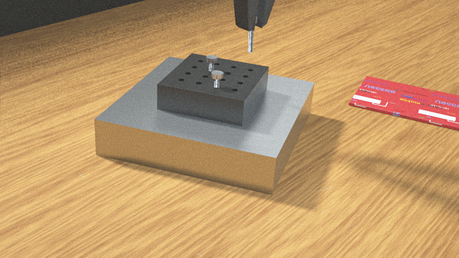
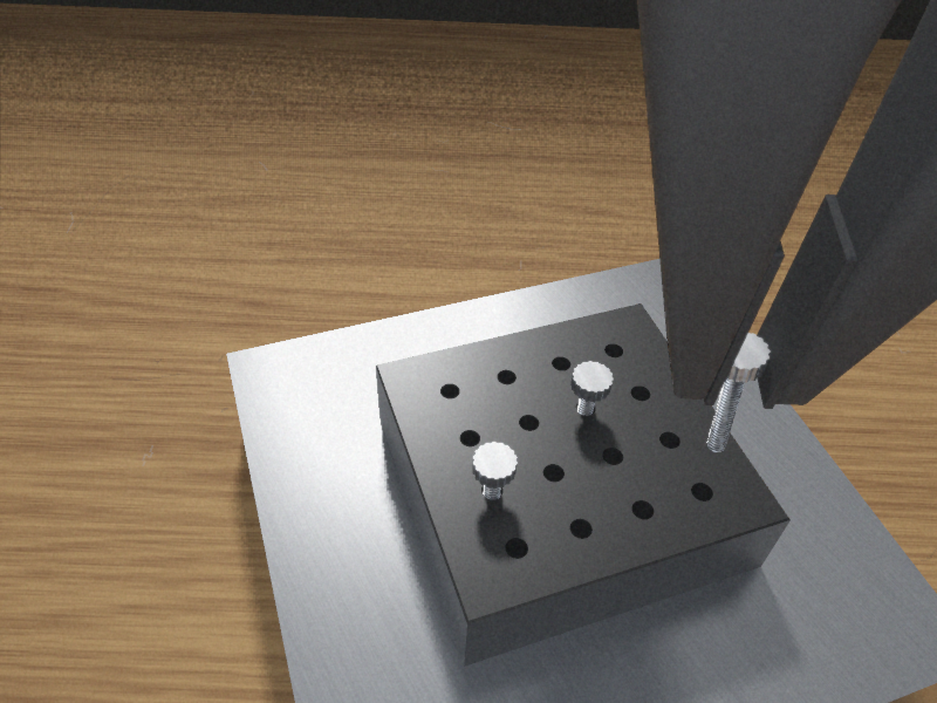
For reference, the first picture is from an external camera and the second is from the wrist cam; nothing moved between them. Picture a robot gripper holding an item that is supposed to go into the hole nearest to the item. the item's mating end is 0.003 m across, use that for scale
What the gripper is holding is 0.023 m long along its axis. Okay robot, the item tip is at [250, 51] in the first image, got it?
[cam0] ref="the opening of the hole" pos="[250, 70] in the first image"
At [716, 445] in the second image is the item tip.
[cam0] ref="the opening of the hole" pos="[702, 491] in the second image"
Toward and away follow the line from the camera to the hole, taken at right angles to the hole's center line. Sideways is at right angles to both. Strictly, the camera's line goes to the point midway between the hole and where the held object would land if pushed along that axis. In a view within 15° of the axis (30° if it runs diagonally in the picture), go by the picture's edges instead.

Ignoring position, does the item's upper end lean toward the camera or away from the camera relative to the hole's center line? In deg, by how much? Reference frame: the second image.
Toward, 4°
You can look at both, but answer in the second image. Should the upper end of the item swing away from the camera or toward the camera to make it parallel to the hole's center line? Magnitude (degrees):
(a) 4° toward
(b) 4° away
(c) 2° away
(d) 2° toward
b
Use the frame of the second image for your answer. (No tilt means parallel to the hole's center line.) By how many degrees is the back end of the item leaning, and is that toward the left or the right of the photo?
5°, toward the left.
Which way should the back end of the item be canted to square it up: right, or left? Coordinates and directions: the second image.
It should be canted right.
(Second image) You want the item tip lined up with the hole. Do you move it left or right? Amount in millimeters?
Right, 1.0 mm
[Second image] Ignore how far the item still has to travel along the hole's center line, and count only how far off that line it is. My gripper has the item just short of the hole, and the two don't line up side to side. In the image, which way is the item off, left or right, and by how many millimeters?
Left, 1.0 mm
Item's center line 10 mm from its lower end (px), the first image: [250, 37]
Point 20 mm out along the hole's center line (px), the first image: [253, 40]
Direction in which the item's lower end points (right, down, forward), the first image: [-0.01, 0.84, 0.54]
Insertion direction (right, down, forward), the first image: [-0.06, 0.88, 0.47]
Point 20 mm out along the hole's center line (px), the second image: [734, 420]
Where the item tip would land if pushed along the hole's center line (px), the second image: [697, 487]
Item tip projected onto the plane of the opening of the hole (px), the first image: [248, 70]
